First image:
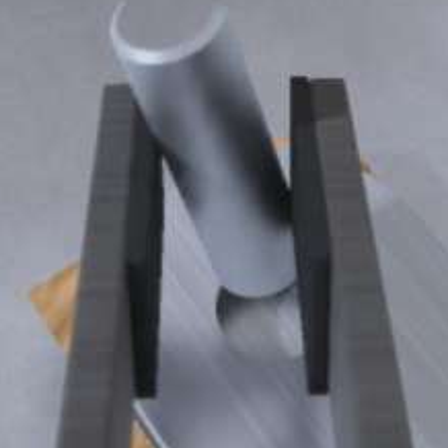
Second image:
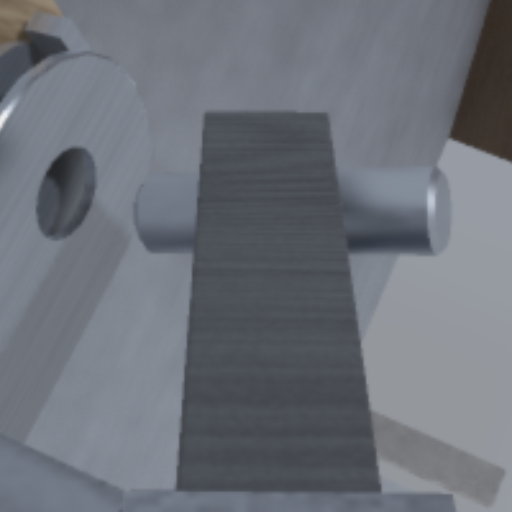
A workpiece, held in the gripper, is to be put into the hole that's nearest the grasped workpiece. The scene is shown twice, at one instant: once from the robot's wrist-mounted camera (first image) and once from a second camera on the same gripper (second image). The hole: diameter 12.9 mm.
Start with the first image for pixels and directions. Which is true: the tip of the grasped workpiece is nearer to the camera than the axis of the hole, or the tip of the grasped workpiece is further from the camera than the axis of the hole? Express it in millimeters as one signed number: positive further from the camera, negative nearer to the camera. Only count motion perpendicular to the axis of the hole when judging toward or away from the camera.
0
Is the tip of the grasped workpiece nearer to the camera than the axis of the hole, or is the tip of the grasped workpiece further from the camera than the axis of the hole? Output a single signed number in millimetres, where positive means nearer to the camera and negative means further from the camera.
0
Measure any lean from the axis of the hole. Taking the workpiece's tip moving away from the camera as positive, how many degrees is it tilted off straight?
-9°
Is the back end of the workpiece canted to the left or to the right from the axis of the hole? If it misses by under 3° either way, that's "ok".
Left
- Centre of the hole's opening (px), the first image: [272, 306]
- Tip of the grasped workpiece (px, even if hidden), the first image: [261, 259]
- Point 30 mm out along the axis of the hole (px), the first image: [278, 182]
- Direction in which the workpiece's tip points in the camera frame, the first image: [0.25, 0.63, 0.74]
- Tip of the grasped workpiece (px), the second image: [150, 213]
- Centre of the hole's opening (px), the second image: [67, 193]
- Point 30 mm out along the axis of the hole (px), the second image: [265, 258]
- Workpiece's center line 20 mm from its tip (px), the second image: [298, 212]
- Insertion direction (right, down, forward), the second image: [-0.87, -0.26, 0.42]
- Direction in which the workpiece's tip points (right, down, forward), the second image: [-0.92, 0.02, 0.39]
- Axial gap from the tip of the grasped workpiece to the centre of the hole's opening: 14 mm
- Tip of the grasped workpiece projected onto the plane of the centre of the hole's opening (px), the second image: [64, 186]
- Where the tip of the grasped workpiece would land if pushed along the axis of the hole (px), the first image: [260, 309]
